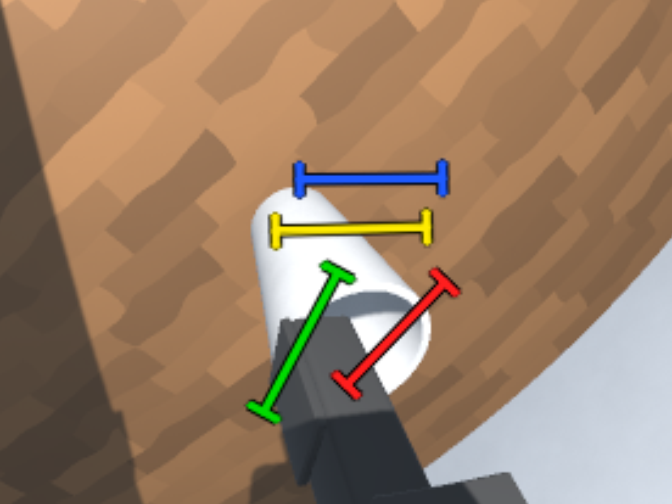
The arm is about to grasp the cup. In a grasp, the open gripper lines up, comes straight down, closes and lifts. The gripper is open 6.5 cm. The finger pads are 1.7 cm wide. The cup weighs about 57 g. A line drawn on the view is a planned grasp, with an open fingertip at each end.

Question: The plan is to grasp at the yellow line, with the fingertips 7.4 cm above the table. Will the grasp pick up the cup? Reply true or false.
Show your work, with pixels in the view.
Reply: Open fingertips: (275, 231) and (426, 226)
Way in: clear.
The fingers overlap it by 3.0 cm from their tips.
They meet a corner or a slope.
That's too steep for friction to hold.
Answer: false
